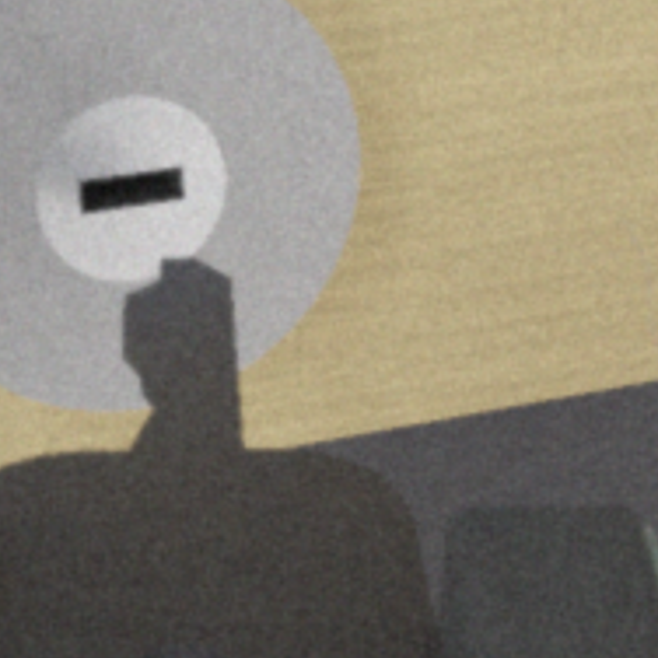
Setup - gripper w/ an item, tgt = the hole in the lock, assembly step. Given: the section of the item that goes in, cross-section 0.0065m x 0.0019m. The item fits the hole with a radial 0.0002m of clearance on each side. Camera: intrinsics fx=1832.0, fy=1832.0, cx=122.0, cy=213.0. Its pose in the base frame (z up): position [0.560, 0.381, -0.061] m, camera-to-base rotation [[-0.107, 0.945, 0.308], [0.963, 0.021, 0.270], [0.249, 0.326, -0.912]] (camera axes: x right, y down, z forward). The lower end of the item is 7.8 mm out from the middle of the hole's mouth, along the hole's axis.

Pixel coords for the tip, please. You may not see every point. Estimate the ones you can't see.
(176, 270)
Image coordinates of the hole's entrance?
(131, 190)
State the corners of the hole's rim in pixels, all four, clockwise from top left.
(77, 180), (183, 165), (185, 199), (80, 215)
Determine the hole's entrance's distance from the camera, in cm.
11.7 cm
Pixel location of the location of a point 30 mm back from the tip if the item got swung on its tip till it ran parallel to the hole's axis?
(357, 502)
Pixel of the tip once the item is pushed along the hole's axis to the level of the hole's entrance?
(143, 228)
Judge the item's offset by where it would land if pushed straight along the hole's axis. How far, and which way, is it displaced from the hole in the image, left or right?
0.8 mm right
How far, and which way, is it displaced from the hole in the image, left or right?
0.8 mm right
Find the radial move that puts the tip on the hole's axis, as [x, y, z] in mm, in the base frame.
[-2.6, -1.0, 0.0]
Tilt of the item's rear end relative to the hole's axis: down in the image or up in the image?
Down
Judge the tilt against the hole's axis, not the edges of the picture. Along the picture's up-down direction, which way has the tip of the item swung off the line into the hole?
Upward
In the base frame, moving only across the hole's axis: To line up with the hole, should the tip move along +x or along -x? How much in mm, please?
-x, 2.6 mm
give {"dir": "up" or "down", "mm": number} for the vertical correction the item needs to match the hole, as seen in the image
{"dir": "up", "mm": 2.7}
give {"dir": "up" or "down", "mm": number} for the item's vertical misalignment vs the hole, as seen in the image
{"dir": "down", "mm": 2.7}
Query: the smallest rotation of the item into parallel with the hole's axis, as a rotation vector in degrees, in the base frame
[-15, -7, 0]
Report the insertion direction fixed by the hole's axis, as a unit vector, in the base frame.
[0.00, 0.00, -1.00]
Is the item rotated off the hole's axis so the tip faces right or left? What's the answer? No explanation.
Right
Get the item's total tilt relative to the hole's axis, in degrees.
16°
